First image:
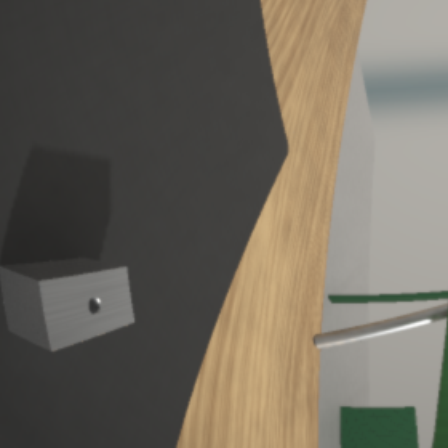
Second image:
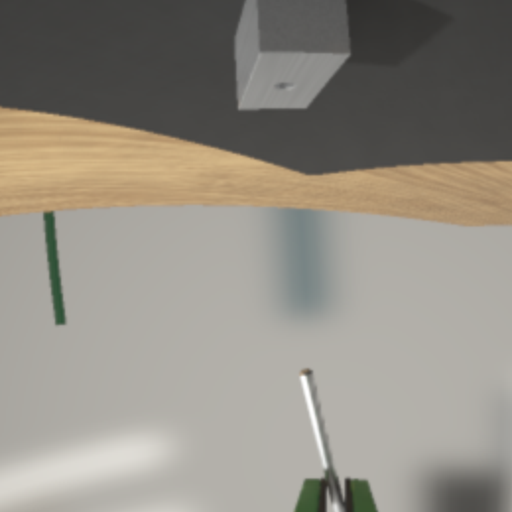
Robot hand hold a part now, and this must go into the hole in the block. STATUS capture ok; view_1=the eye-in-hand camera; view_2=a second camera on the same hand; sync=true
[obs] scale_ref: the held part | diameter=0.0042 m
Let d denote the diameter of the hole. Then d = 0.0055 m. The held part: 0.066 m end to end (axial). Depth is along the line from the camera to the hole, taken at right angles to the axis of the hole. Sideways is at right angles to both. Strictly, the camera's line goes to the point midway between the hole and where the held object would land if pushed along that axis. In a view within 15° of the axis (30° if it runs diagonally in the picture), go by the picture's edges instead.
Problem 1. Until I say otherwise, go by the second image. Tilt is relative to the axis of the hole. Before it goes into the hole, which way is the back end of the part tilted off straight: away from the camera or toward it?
The back end is tilted 10° away from the camera.
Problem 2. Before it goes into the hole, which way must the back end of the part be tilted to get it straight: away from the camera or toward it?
The back end must be tilted 10° toward the camera.
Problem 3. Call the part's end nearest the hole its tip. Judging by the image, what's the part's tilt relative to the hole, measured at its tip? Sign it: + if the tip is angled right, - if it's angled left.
-9°
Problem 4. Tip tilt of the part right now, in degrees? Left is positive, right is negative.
+9°
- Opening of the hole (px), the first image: [94, 305]
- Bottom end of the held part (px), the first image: [314, 342]
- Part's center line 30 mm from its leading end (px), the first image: [421, 318]
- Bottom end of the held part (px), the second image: [305, 370]
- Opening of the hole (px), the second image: [284, 86]
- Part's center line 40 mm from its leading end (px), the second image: [333, 485]
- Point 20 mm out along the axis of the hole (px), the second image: [289, 152]
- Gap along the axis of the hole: 82 mm
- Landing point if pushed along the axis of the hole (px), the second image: [284, 85]
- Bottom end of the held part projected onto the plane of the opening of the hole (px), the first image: [93, 306]
